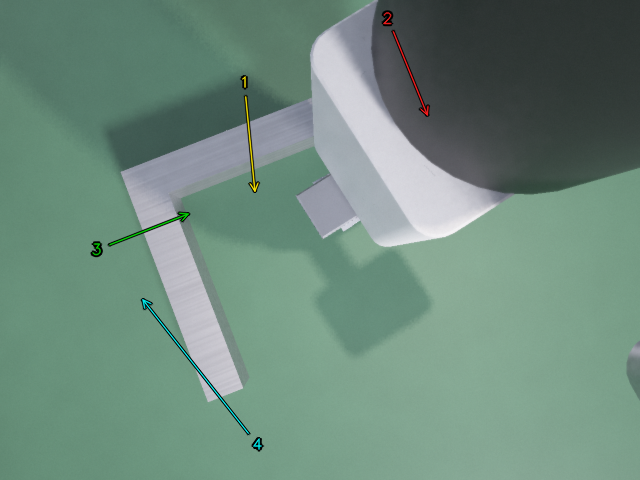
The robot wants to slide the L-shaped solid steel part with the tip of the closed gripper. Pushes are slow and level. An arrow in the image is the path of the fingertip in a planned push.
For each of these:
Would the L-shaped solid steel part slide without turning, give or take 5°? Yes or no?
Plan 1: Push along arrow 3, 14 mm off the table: Yes
